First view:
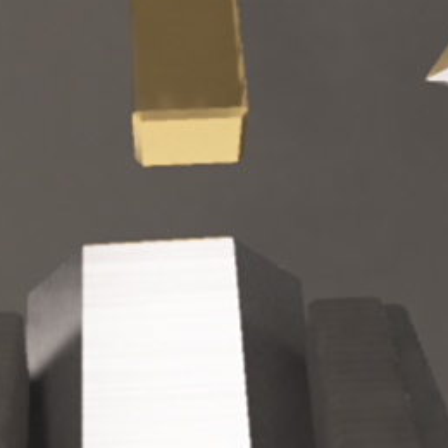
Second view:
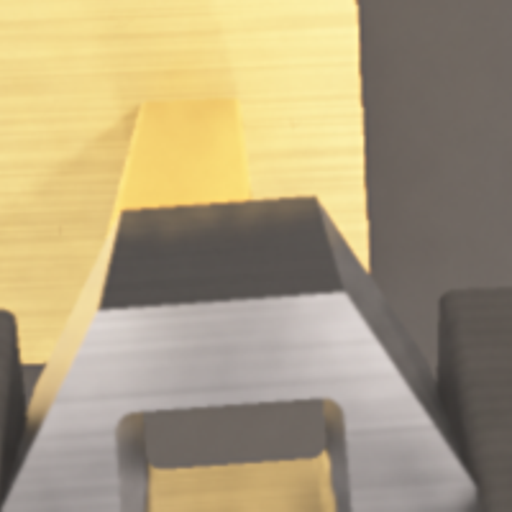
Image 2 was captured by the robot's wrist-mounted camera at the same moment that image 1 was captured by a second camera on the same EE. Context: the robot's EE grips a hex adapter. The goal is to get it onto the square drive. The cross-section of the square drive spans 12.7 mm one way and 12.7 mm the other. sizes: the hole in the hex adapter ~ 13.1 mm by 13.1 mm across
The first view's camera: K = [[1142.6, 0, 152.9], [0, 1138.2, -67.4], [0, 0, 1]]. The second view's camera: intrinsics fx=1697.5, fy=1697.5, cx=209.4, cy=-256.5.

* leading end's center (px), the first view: (163, 284)
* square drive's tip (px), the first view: (190, 142)
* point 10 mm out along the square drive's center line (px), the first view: (195, 226)
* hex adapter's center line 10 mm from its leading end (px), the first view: (168, 383)
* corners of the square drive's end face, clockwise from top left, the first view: (140, 121), (241, 117), (237, 161), (143, 165)
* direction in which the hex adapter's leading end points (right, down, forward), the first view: [-0.04, -0.80, 0.60]
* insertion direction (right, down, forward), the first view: [-0.03, -0.80, 0.60]
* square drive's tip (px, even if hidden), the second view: (183, 311)
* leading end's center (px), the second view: (230, 372)
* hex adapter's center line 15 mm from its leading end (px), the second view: (233, 446)
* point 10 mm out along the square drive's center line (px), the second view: (181, 347)
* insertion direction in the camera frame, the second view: [0.00, 0.06, 1.00]
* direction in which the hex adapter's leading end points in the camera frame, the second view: [0.00, 0.06, 1.00]
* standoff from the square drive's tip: 16.2 mm
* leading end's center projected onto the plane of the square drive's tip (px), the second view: (228, 310)
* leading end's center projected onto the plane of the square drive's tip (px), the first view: (158, 143)
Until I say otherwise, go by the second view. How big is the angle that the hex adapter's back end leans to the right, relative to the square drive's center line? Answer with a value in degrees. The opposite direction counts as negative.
0
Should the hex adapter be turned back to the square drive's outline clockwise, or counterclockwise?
clockwise
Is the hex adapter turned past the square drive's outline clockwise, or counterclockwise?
counterclockwise
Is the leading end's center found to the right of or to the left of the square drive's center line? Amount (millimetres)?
right, 3.7 mm
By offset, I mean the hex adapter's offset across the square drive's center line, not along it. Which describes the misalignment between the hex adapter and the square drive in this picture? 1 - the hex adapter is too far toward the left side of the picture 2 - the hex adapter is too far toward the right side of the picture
2
